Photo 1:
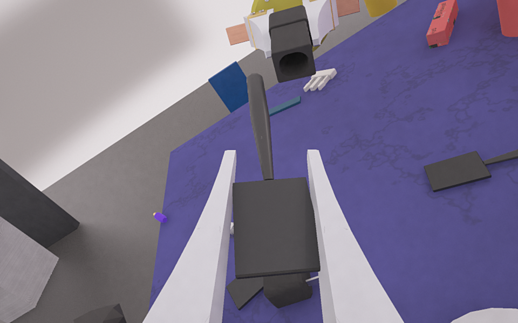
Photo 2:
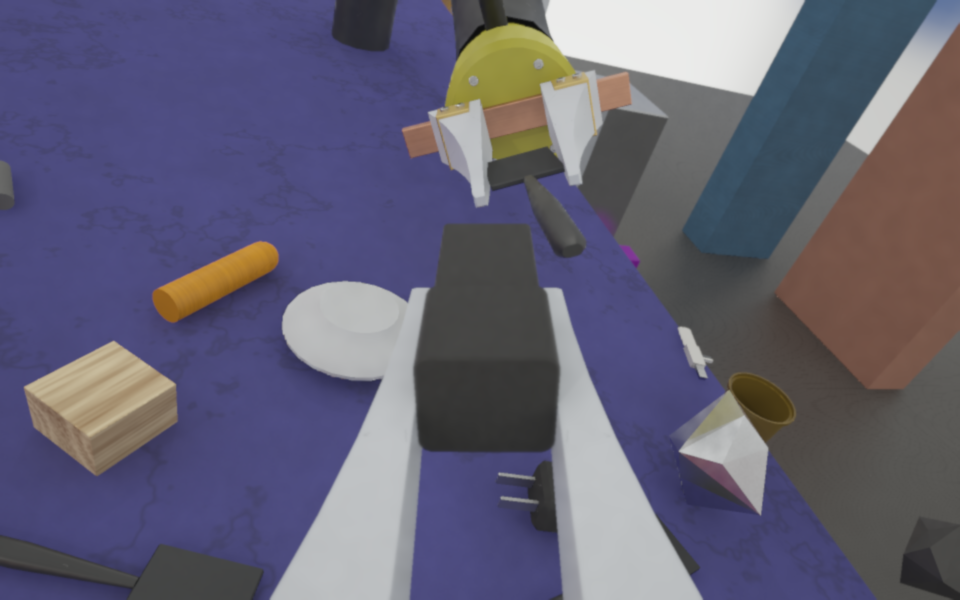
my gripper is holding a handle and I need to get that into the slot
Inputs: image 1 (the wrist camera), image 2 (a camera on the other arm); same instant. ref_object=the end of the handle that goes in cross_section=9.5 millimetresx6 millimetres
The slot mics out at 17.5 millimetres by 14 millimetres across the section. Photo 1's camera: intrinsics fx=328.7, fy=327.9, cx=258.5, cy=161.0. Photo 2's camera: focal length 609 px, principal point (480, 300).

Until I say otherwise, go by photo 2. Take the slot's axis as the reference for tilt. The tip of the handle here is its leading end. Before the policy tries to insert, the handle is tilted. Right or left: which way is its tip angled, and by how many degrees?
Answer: Right, 6 degrees
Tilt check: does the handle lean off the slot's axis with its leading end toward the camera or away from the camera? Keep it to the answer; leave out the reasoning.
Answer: Toward
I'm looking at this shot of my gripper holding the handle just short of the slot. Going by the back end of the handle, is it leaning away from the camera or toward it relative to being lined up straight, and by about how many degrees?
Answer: Away from the camera, 4°
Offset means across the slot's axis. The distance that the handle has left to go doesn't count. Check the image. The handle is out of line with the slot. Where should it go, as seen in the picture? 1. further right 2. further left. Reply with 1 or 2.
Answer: 2
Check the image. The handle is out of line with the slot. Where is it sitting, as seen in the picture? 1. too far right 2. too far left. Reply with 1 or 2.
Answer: 1
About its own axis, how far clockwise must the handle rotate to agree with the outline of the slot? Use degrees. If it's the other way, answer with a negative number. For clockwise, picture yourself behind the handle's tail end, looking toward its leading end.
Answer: -14
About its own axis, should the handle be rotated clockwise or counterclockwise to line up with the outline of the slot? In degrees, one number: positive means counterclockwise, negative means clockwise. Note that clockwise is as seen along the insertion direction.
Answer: +14
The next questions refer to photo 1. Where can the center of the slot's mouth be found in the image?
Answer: (294, 64)
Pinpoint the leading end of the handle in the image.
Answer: (254, 75)
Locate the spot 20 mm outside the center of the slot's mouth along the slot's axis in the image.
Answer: (296, 81)
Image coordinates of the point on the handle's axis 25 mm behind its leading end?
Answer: (257, 101)
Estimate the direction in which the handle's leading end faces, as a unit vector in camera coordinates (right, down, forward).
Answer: [-0.08, -0.72, 0.69]
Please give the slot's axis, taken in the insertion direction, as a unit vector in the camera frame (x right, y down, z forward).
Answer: [0.03, -0.67, 0.74]
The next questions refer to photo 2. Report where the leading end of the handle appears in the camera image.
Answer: (572, 250)
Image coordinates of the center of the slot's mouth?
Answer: (486, 256)
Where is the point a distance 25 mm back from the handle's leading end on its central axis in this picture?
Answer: (555, 222)
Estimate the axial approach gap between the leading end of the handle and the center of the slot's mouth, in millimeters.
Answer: 2.7 mm
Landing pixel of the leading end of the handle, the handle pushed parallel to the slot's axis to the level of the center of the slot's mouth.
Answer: (574, 255)
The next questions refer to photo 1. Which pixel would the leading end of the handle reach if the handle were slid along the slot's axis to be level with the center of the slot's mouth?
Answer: (254, 73)
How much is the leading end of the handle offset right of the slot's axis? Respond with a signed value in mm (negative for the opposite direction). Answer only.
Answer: -22.9
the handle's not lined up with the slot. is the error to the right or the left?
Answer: to the left
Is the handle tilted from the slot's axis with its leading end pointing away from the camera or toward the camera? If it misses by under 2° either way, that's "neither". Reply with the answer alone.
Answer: Toward
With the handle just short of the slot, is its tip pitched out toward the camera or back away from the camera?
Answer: Out toward the camera
